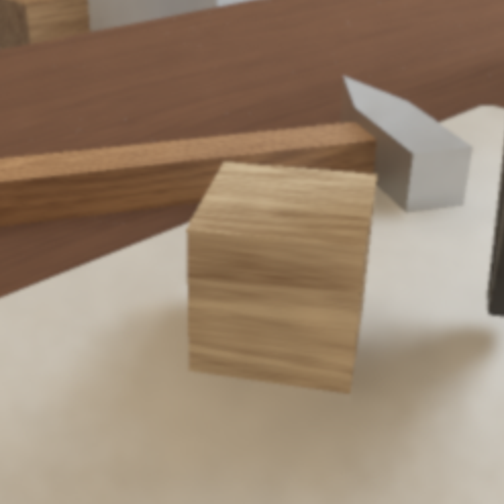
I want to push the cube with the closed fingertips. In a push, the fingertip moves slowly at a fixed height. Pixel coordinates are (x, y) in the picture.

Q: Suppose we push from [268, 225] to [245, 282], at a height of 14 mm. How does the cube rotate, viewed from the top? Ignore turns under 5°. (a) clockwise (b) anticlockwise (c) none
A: b
